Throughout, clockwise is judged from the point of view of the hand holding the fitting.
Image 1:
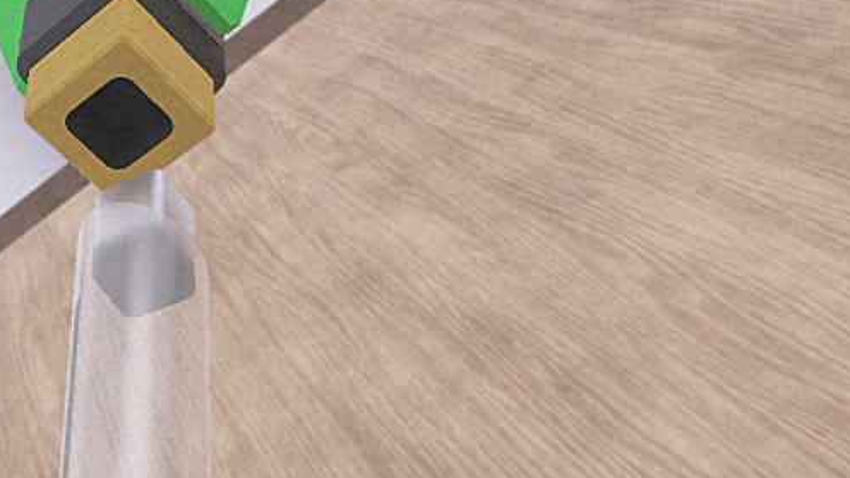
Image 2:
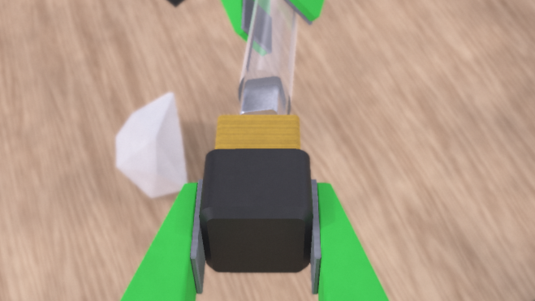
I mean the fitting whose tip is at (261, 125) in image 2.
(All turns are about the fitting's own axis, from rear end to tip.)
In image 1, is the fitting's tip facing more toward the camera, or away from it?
away

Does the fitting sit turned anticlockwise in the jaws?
yes

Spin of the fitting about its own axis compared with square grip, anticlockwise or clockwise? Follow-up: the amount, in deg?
anticlockwise, 29 degrees
